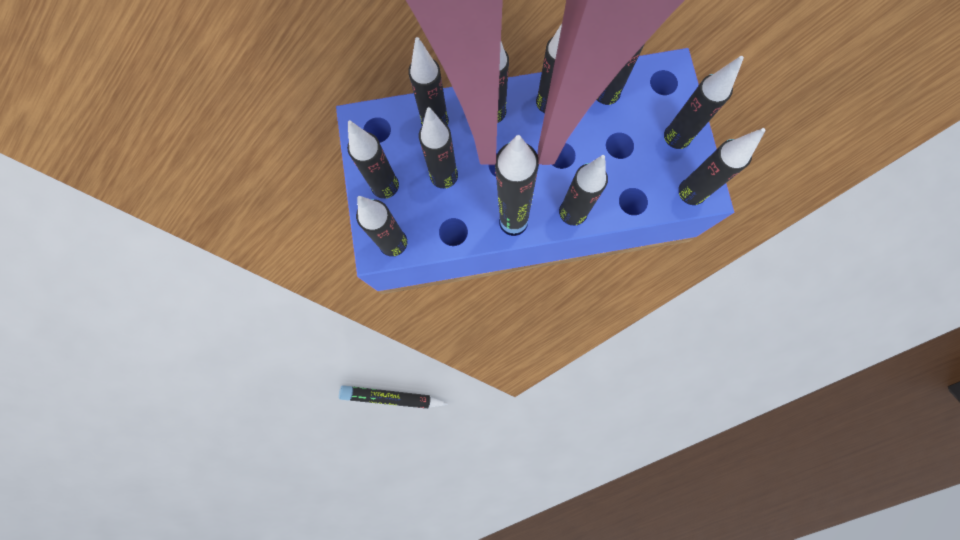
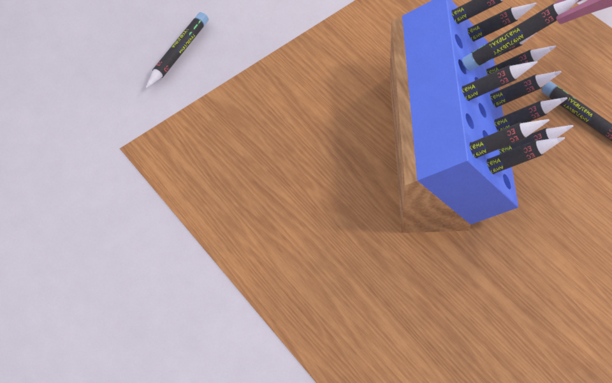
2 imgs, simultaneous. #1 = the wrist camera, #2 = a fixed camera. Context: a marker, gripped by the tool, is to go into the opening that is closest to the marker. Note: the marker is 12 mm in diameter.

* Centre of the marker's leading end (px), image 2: (465, 65)
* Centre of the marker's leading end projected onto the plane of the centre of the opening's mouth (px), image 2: (462, 66)

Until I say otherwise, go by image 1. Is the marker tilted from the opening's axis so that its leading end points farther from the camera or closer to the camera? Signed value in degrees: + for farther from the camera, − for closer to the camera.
+6

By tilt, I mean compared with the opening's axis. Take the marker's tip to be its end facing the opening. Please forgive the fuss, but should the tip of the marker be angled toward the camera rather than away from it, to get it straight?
Yes
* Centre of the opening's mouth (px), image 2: (462, 66)
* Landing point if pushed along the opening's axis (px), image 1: (513, 221)

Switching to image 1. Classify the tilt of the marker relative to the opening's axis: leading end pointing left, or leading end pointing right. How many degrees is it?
Right, 1°
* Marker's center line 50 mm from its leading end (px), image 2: (522, 31)
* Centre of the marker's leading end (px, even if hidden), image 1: (513, 219)
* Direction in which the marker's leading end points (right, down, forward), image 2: [-0.73, 0.42, 0.54]
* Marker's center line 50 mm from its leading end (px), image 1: (515, 190)
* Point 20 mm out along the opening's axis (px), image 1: (516, 207)
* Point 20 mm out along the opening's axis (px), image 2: (485, 56)
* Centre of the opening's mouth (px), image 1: (513, 221)
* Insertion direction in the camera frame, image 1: [0.02, 0.19, 0.98]

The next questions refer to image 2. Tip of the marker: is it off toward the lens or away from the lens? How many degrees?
Away from the lens, 2°

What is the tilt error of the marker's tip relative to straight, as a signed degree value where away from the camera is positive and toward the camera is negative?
+2°
